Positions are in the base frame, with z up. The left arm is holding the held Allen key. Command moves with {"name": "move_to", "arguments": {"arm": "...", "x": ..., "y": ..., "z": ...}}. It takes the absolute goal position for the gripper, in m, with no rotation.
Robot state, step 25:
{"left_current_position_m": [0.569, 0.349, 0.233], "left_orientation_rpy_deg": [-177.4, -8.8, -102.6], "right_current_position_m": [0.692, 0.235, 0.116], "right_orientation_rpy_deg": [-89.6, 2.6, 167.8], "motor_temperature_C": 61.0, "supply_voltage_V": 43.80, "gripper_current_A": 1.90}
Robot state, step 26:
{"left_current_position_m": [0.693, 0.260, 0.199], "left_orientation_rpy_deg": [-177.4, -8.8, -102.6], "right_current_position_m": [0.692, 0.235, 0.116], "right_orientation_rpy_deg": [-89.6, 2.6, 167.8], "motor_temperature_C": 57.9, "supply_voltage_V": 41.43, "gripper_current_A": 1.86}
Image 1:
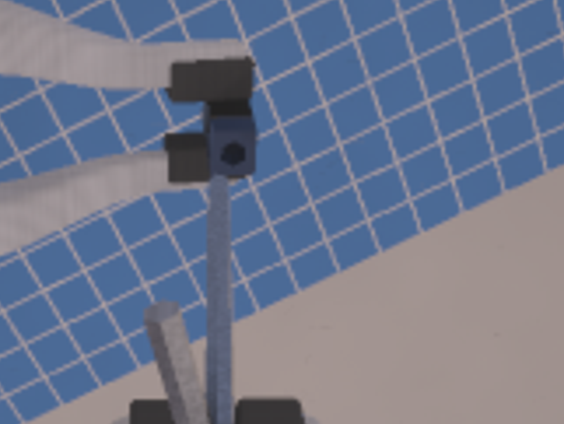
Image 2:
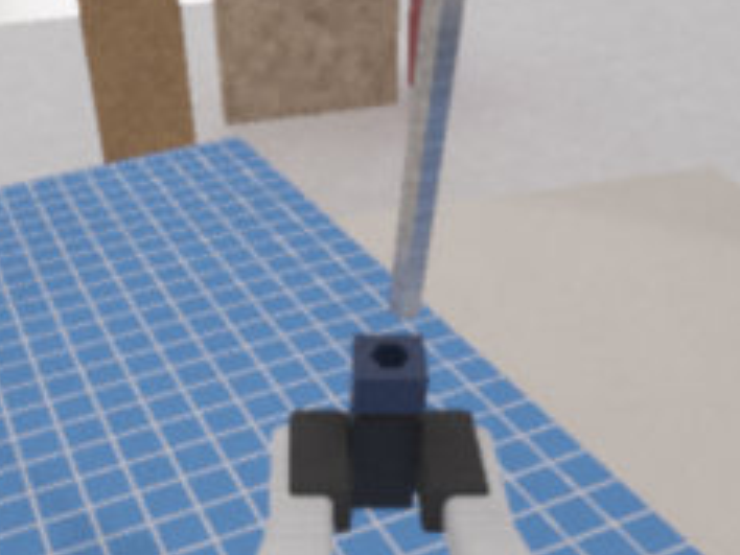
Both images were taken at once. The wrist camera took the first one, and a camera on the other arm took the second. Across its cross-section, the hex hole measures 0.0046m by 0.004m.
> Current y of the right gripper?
0.235 m
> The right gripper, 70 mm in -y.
{"name": "move_to", "arguments": {"arm": "right", "x": 0.692, "y": 0.165, "z": 0.116}}
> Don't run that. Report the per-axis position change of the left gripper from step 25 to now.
[0.124, -0.089, -0.034]
